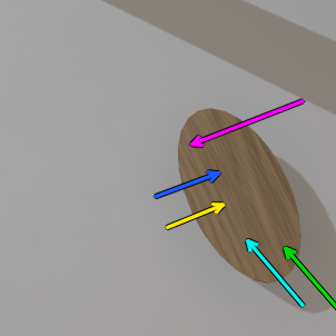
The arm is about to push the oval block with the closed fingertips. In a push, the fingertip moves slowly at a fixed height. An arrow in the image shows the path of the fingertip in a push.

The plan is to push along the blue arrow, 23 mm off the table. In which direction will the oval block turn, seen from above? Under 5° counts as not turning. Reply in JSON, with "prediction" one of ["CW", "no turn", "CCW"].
{"prediction": "CW"}
